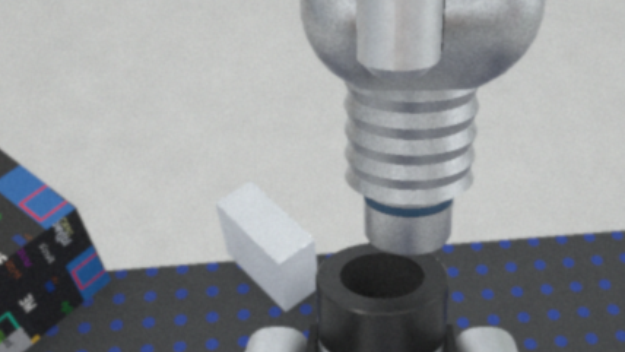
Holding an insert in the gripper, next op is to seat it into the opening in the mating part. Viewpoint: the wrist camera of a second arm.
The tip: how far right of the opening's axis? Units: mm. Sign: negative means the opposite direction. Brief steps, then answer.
Tip at (407, 233), opening at (382, 274)
Gap along the axis ≈ 9.9 mm
Pushed straight in, it lands at (406, 276)
Its miss has a component of 24.0 px right
Scale that way ≈ 5.0 px/mm
Offset = 24.0 / 5.0 = 4.8 mm
=> 4.8

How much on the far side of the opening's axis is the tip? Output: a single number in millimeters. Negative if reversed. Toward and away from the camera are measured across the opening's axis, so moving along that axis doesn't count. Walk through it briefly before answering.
Tip at (407, 233), opening at (382, 274)
Gap along the axis ≈ 9.9 mm
Pushed straight in, it lands at (406, 276)
Its miss has a component of 1.2 px toward the camera
Scale that way ≈ 2.71 px/mm
Offset = 1.2 / 2.71 = 0.4 mm
=> -0.4
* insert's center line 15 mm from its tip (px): (409, 161)
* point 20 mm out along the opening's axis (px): (382, 184)
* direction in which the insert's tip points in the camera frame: [-0.01, 0.83, 0.56]
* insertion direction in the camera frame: [-0.01, 0.83, 0.56]
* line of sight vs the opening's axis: 57°
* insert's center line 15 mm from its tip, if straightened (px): (409, 161)
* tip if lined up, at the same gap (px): (382, 232)
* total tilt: 0°
